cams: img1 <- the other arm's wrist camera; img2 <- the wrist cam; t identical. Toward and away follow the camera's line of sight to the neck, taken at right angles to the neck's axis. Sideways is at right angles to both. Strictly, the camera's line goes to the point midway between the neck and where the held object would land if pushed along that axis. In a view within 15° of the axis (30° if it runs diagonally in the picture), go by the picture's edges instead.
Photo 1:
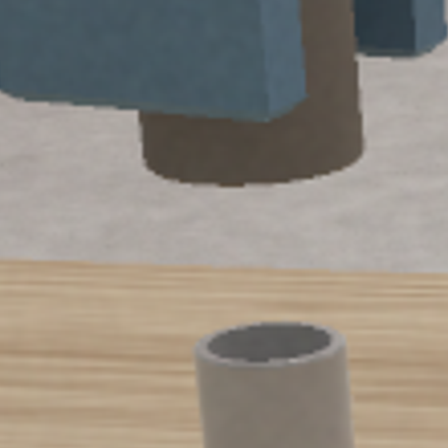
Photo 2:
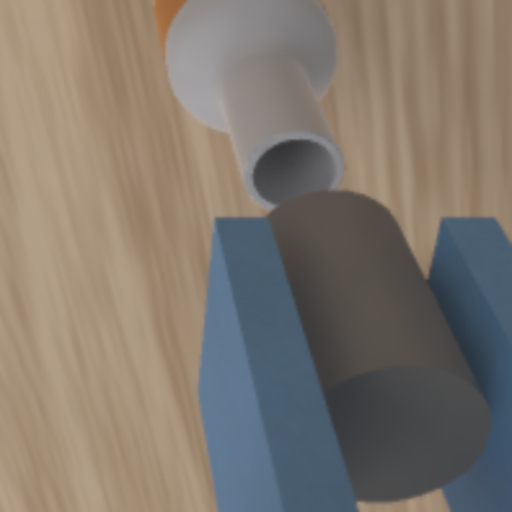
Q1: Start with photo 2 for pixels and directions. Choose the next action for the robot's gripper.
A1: It's lined up and straight, so guide it straight on.
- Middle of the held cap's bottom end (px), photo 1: [255, 159]
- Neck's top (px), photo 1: [269, 342]
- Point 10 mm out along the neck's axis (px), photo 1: [256, 197]
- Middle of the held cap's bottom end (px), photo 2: [322, 251]
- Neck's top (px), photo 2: [294, 173]
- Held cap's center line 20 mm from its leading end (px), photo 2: [387, 423]
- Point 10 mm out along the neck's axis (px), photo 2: [316, 235]
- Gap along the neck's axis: 12.5 mm
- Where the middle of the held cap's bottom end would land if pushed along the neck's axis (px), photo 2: [293, 172]
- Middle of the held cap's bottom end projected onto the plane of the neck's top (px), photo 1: [272, 342]
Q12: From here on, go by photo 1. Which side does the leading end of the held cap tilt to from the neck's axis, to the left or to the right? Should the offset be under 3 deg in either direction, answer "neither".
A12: neither
